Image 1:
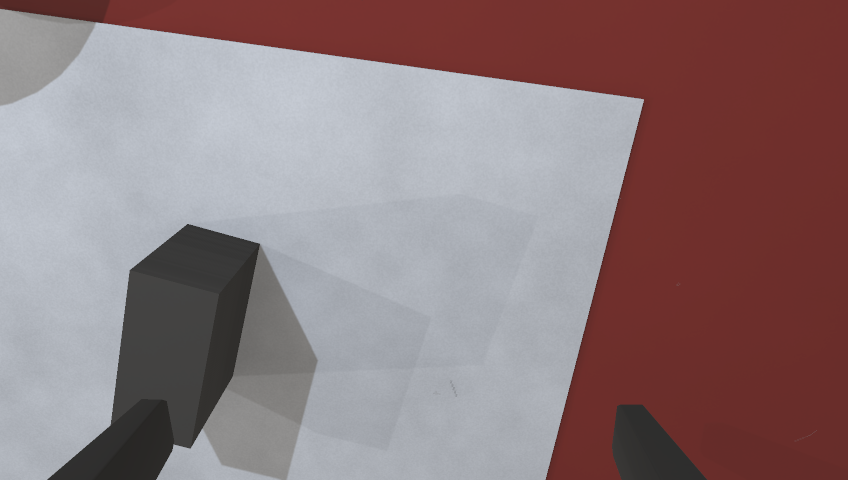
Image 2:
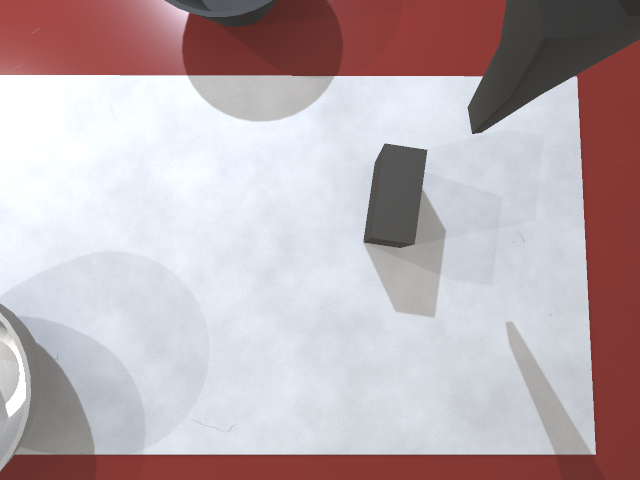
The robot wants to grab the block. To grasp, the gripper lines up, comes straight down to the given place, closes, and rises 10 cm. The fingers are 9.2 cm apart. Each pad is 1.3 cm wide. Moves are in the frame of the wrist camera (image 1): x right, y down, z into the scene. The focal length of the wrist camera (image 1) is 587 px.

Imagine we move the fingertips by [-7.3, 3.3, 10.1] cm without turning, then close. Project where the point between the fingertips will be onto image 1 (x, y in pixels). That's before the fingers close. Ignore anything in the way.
[213, 426]

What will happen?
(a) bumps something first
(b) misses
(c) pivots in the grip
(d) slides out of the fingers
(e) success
b

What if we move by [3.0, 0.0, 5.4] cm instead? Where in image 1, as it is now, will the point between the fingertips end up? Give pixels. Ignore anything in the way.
[500, 367]

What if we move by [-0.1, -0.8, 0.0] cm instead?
[383, 385]

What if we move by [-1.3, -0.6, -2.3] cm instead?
[304, 432]

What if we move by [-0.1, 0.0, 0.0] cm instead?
[383, 424]
